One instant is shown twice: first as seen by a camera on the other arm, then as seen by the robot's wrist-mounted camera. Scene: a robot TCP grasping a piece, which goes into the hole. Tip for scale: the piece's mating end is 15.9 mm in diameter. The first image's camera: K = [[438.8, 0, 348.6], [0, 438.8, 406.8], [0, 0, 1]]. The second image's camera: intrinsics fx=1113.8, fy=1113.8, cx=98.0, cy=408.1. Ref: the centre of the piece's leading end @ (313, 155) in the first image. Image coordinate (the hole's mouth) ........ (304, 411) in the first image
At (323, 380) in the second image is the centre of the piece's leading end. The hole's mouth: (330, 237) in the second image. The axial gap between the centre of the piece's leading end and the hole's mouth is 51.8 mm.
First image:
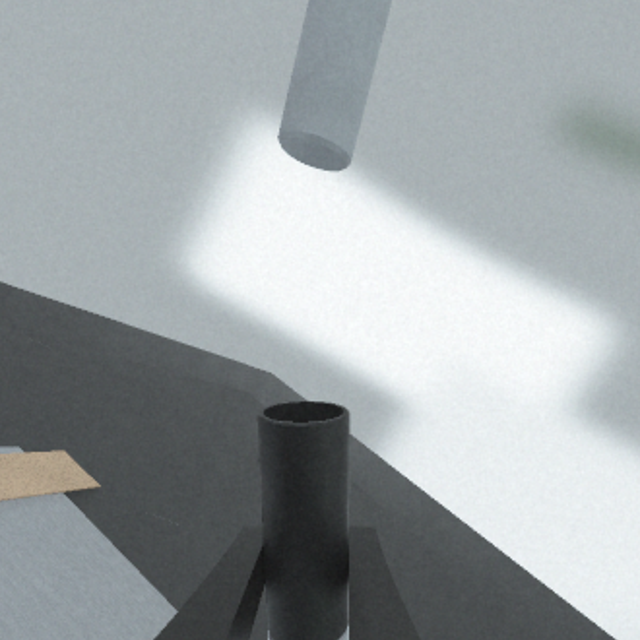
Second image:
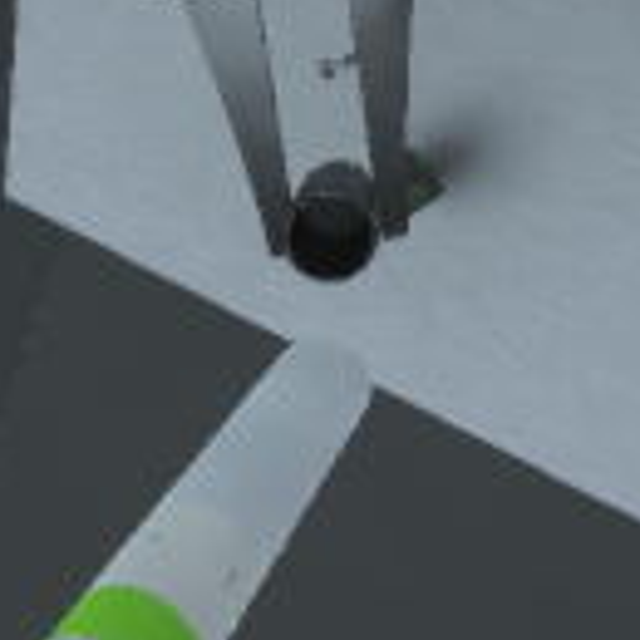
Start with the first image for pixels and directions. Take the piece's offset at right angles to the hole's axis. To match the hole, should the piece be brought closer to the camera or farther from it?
Closer
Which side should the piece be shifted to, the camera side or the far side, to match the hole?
The camera side, 14.2 mm.
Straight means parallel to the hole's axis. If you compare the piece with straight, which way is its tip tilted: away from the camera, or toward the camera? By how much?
Toward the camera, 4 degrees
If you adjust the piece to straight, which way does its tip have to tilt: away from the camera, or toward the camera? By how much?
Away from the camera, 4 degrees
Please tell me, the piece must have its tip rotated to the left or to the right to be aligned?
To the right.
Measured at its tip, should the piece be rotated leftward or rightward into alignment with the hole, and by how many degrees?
Rightward, 15°
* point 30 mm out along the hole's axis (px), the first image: (300, 259)
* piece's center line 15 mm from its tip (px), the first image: (331, 79)
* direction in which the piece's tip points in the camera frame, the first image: [-0.26, 0.95, 0.15]
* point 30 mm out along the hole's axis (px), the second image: (325, 266)
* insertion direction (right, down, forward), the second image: [0.22, -0.31, 0.92]
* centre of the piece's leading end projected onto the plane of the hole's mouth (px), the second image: (332, 307)
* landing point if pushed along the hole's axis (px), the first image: (316, 395)
